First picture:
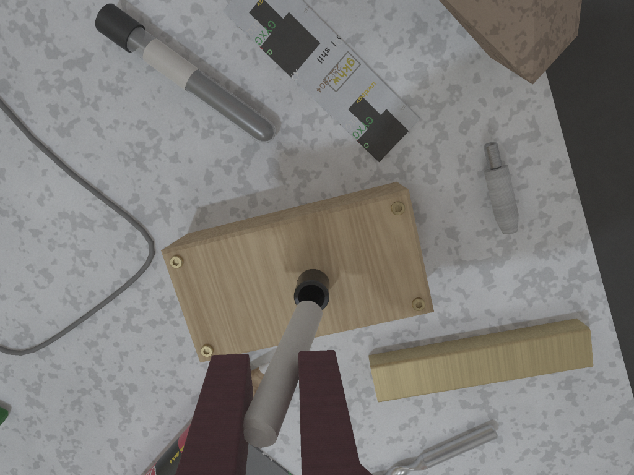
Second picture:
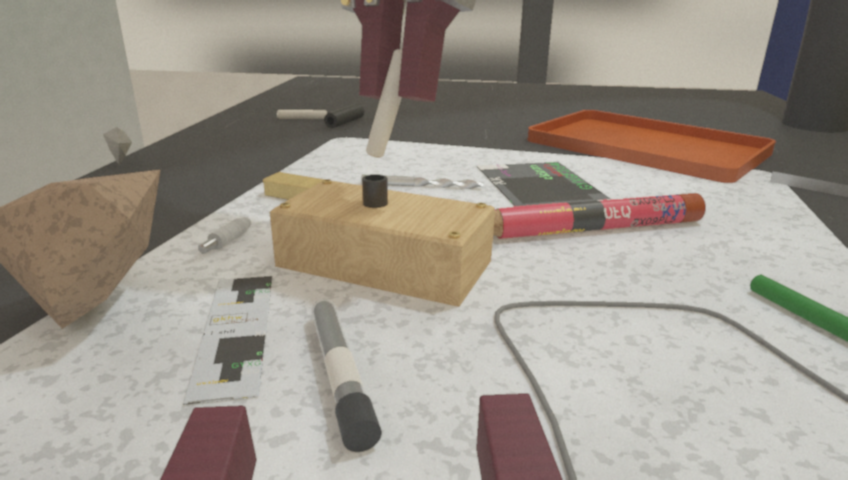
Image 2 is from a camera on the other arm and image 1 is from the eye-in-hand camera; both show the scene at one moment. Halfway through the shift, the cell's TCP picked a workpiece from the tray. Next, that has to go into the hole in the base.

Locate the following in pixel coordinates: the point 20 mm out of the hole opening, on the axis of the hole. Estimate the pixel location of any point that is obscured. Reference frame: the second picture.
(373, 137)
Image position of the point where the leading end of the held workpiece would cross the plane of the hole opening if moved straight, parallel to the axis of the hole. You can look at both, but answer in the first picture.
(311, 297)
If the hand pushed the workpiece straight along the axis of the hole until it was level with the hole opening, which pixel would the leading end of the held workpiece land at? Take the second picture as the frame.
(374, 177)
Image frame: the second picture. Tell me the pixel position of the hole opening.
(374, 177)
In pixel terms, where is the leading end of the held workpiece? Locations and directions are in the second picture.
(373, 155)
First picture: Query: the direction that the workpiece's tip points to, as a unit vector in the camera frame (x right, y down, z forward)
[0.24, -0.44, 0.87]
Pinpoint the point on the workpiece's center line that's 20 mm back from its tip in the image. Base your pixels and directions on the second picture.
(385, 115)
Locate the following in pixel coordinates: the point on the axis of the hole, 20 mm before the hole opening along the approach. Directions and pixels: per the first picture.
(308, 321)
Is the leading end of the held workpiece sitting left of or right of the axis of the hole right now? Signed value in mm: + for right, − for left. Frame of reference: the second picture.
-0.1
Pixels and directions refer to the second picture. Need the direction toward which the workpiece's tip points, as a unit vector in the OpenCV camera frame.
[-0.31, 0.89, 0.33]
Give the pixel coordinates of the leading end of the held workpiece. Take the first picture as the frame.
(310, 309)
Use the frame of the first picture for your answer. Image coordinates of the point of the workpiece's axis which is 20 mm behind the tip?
(292, 350)
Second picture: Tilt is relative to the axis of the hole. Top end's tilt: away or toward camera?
away
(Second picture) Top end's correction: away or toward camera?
toward
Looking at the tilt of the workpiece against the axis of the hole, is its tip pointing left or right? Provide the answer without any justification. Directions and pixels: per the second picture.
Left
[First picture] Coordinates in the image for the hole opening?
(311, 297)
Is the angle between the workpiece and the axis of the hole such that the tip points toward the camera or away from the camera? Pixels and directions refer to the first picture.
Toward
